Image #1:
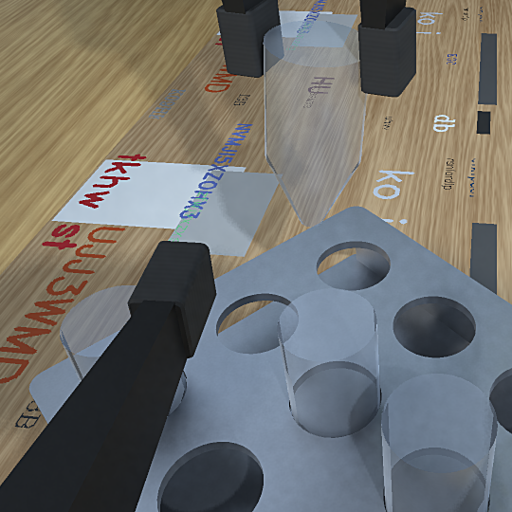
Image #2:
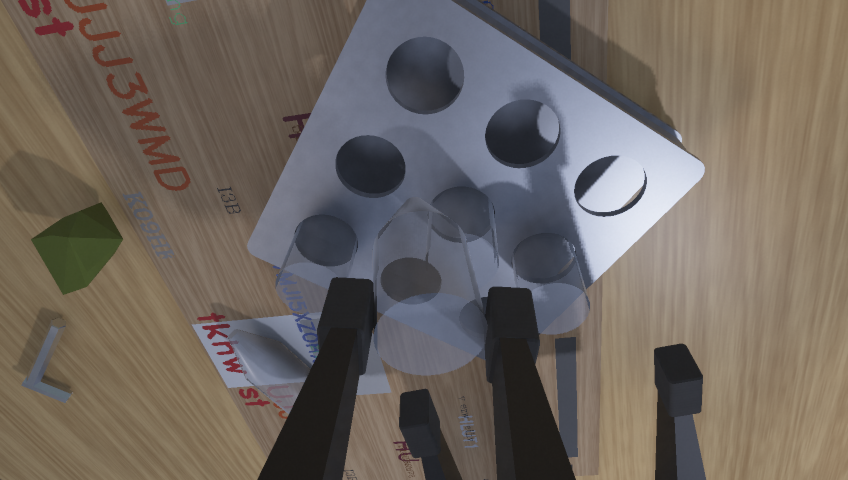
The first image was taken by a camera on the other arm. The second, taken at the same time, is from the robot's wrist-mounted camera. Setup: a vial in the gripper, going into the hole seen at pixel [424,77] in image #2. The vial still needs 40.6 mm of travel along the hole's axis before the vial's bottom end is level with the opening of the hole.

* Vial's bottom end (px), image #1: (311, 219)
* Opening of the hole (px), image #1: (353, 264)
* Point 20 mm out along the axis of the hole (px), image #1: (350, 221)
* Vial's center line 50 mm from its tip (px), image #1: (317, 68)
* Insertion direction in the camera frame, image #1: [0.02, 0.81, 0.59]
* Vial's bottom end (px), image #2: (414, 205)
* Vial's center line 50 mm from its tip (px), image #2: (428, 315)
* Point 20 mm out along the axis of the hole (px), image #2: (421, 98)
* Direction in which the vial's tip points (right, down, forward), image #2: [-0.08, -0.58, 0.81]
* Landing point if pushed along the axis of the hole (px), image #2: (421, 148)
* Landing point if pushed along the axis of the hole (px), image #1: (322, 315)

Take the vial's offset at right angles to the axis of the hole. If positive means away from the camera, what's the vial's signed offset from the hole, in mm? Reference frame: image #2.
+27.0 mm

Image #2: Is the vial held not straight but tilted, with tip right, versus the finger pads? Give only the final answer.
No

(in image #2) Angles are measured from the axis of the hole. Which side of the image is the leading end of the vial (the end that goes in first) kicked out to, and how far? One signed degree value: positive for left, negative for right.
7°

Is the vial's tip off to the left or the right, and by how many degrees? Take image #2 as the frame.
The left, 7°

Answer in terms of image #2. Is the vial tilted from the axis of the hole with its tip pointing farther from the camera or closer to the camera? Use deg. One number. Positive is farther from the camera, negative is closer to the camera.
1

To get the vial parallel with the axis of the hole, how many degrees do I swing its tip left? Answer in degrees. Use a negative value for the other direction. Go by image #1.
-7

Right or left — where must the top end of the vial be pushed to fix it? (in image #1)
It must be pushed to the left.
